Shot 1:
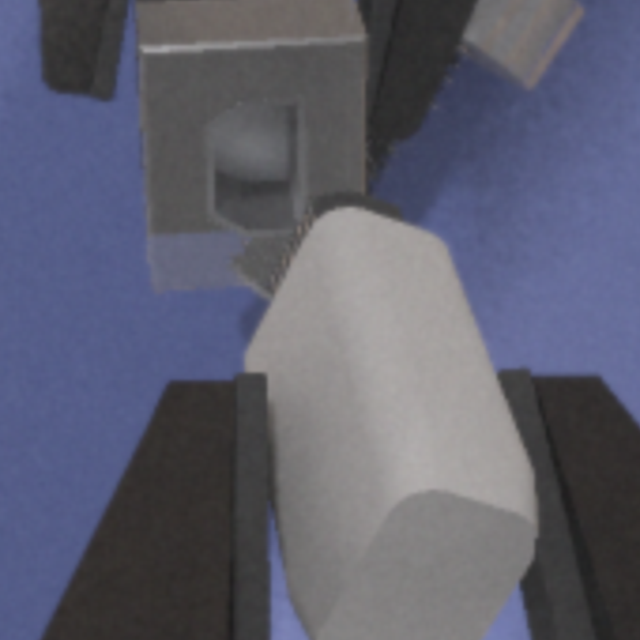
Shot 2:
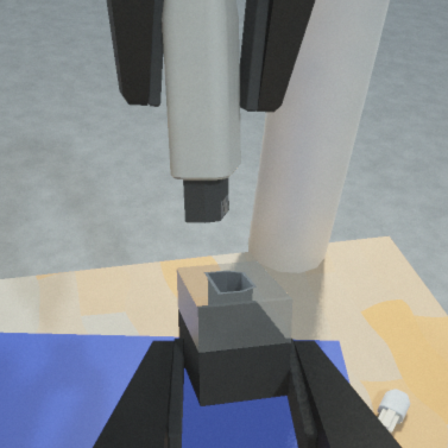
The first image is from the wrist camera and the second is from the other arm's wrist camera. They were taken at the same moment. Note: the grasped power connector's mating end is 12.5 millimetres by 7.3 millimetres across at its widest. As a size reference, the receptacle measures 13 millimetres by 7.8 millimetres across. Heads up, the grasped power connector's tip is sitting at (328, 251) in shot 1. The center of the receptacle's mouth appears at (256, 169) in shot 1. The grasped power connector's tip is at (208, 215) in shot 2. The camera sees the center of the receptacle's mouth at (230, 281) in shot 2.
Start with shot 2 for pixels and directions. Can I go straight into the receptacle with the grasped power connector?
Not yet. Twist the grasped power connector 25.2 deg anticlockwise, as seen from its rear end. Shift the grasped power connector 4.7 mm to the right and 1.1 mm away from the viewer. Then slide it straight in.
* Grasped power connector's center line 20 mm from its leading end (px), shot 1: (365, 381)
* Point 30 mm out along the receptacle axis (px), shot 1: (290, 346)
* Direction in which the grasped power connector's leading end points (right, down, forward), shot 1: [-0.10, -0.49, 0.86]
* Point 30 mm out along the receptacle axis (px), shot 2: (230, 146)
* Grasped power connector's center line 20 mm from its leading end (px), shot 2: (205, 120)
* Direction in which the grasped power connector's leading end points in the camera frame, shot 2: [0.04, 0.93, 0.36]
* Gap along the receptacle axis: 15.6 mm
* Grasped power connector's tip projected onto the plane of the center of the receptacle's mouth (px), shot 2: (209, 283)
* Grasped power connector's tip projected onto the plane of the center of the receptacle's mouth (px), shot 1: (308, 166)
